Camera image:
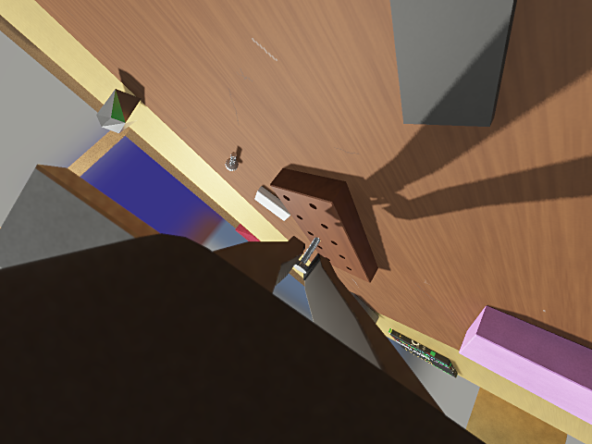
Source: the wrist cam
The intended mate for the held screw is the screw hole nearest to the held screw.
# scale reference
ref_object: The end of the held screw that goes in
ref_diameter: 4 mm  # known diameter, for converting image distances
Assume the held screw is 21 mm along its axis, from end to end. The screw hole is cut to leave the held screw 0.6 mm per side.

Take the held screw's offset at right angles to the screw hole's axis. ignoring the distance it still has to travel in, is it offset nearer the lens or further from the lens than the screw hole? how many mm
nearer the lens, 5.1 mm
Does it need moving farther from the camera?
Yes.
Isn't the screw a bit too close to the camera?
Yes
